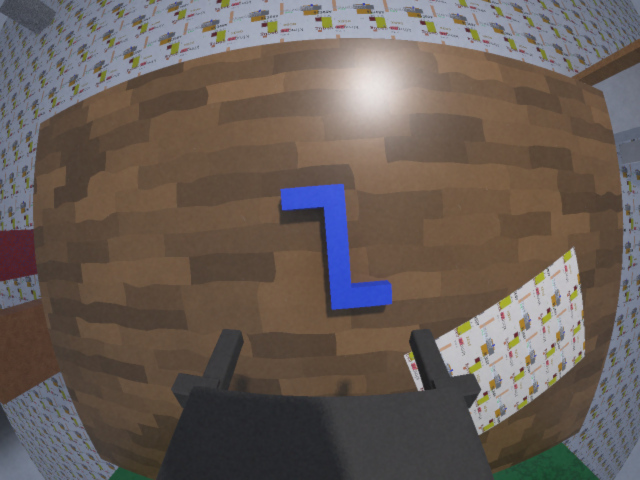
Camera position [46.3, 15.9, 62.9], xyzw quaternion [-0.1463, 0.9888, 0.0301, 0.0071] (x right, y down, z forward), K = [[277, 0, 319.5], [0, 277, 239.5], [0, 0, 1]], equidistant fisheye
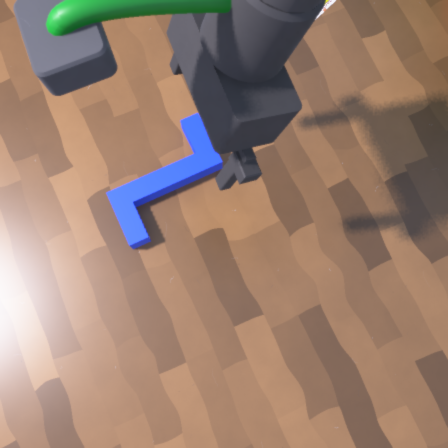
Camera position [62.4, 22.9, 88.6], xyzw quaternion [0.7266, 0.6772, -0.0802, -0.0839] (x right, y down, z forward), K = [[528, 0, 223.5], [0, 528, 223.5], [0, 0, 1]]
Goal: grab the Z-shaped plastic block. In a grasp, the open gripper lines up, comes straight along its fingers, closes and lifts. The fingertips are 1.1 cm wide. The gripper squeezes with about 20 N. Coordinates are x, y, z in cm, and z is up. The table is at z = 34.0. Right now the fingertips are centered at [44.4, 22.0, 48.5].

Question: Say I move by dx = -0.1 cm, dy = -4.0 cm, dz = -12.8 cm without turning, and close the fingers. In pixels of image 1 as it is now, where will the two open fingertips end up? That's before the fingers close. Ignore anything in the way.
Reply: [290, 250] and [386, 250]

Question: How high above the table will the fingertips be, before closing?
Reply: 1.7 cm

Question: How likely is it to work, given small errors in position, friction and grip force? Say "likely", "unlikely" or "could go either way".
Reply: likely

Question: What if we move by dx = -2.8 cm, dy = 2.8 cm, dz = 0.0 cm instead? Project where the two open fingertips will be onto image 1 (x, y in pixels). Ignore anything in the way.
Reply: [276, 389] and [431, 384]

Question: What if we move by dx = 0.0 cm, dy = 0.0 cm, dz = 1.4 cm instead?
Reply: [235, 346] and [417, 346]

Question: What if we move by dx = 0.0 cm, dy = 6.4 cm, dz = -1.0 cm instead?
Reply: [230, 406] and [369, 412]

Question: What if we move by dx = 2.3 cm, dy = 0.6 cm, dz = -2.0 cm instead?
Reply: [217, 321] and [365, 324]
